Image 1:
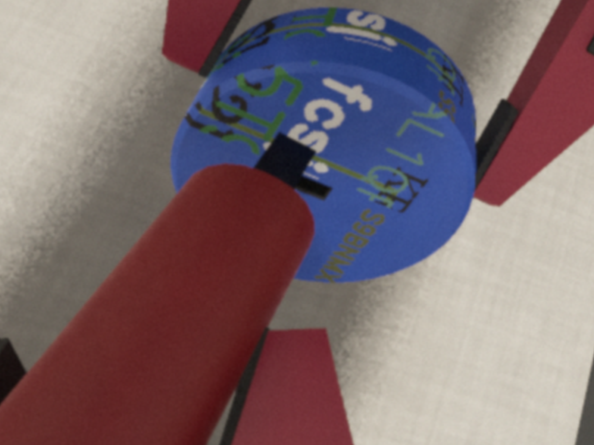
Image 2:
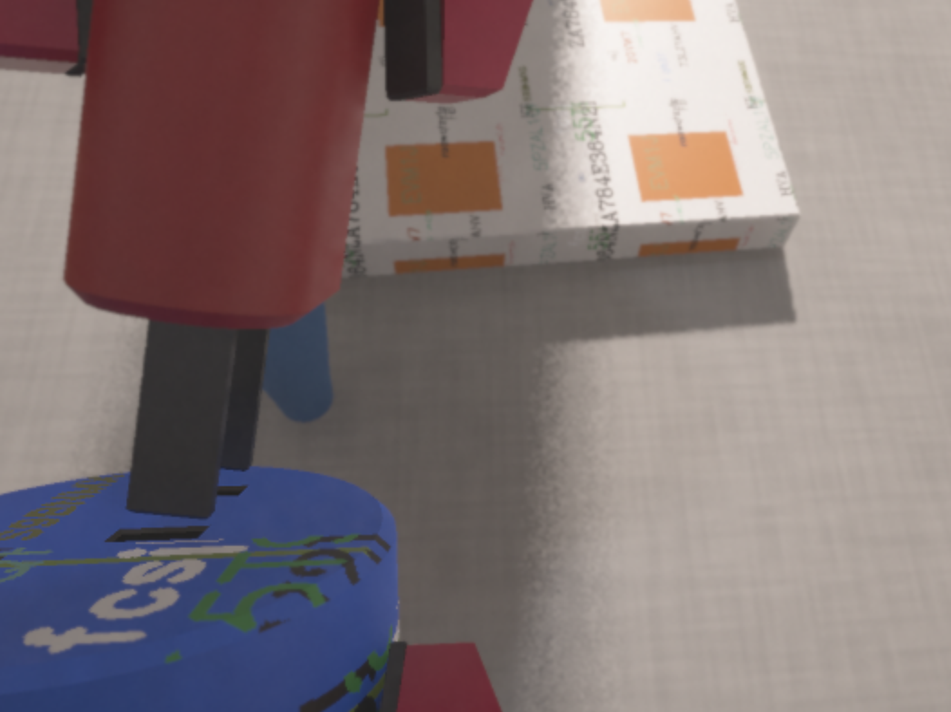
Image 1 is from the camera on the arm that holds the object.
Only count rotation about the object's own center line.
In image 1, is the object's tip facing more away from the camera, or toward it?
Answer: away

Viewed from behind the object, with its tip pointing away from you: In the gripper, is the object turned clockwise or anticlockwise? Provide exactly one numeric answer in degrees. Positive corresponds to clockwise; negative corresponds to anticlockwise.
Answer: 30
